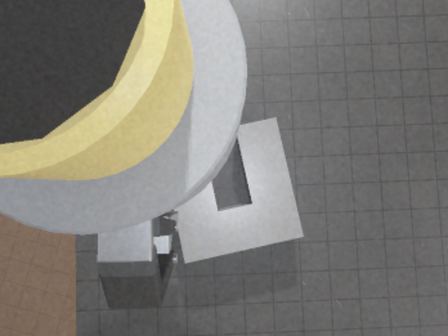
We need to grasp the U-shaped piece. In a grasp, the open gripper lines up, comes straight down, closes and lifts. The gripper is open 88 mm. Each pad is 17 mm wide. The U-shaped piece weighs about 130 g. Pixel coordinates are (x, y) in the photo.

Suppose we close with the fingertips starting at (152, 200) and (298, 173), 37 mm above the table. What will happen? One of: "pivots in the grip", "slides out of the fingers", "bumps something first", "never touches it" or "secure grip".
never touches it
